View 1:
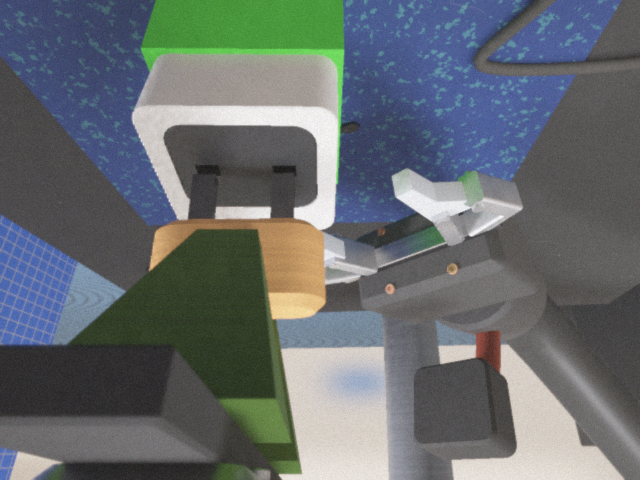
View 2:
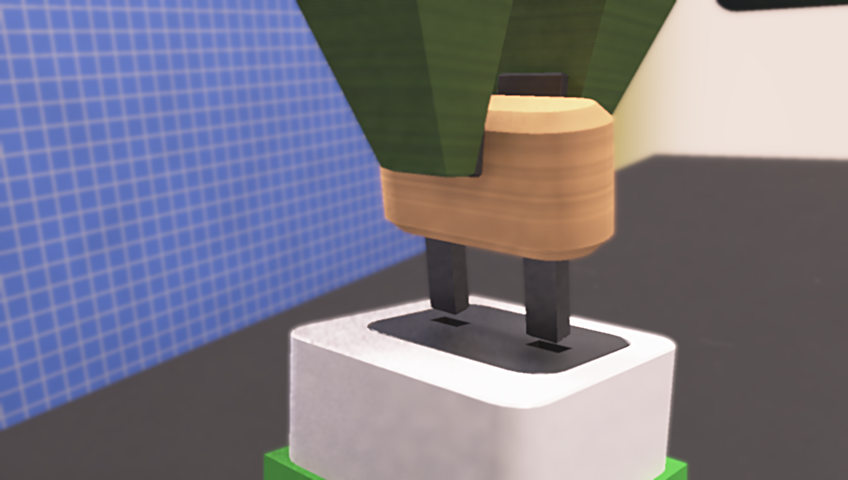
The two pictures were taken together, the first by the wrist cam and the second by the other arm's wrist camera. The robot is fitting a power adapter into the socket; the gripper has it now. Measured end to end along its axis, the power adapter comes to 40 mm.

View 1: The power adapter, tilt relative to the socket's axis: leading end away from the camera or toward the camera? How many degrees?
Toward, 11°
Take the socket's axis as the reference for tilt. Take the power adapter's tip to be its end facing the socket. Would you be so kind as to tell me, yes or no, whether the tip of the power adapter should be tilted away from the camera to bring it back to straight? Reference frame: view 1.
Yes
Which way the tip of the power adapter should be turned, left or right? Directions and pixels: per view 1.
It should be turned to the right.
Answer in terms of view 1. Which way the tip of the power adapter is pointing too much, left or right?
It points too much to the left.
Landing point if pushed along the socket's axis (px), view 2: (496, 333)
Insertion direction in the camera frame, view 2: [-0.04, 0.99, 0.14]
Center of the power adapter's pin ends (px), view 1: (244, 176)
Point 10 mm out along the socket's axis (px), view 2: (499, 278)
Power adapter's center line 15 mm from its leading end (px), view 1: (241, 223)
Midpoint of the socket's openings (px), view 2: (496, 333)
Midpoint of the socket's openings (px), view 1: (246, 170)
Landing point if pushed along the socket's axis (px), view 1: (245, 170)
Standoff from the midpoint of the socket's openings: 2.0 mm
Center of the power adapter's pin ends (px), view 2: (496, 322)
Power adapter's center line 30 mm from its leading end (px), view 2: (487, 158)
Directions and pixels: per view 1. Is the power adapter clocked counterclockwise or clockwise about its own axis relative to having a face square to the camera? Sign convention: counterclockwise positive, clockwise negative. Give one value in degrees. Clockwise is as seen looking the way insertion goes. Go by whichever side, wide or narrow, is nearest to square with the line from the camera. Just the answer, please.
11
